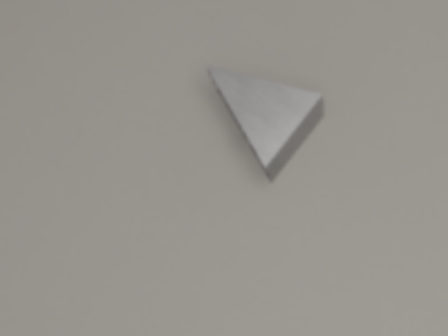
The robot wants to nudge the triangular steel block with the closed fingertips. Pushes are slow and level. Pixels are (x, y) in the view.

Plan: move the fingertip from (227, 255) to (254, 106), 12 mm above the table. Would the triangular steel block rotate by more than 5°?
Yes
